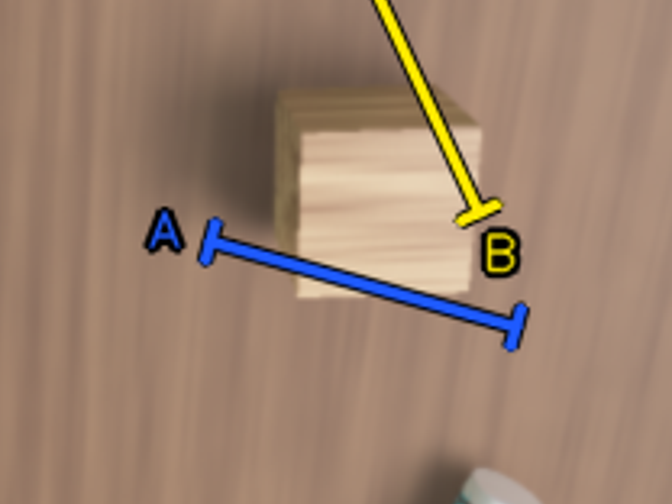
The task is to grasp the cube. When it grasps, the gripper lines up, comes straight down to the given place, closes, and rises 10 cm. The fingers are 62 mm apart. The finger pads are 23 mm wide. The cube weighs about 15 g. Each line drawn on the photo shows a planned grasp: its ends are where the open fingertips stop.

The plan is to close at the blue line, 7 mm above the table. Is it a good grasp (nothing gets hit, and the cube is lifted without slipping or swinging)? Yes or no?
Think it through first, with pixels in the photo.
Open fingertips: [210, 241] and [516, 327]
Way in: clear.
The fingers overlap it by 22 mm from their tips.
They meet a corner or a slope.
That's too steep for friction to hold.
Answer: No
